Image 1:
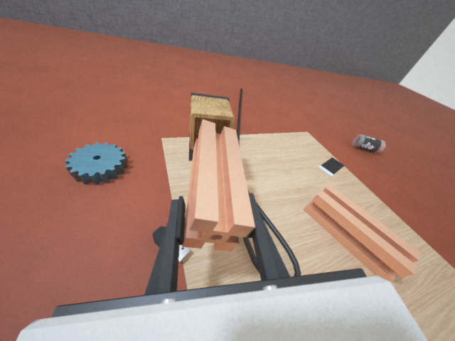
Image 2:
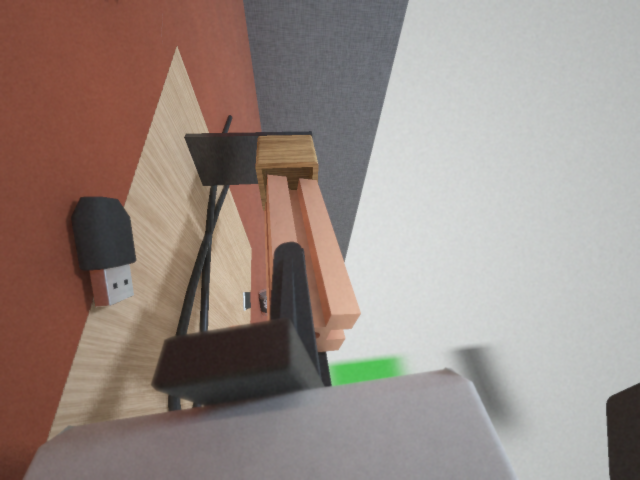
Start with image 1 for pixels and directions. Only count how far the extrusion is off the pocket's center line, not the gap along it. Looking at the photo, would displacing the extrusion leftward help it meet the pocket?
Yes

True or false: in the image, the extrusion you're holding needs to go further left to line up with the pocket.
True

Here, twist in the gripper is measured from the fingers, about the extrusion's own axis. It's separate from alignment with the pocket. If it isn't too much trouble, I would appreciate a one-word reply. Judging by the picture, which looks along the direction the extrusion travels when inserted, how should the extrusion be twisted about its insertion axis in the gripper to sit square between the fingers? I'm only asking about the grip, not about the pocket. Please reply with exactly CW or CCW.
CCW

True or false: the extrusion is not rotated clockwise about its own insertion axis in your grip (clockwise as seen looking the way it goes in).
False

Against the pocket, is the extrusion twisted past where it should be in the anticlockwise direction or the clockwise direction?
clockwise

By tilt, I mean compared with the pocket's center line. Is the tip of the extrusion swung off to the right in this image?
Yes.

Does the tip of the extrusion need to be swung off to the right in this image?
No.

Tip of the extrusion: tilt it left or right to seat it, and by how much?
Left by 4°

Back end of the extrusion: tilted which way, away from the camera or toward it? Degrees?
Toward the camera, 4°

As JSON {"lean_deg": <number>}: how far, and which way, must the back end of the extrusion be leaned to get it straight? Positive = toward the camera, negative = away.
{"lean_deg": -4}
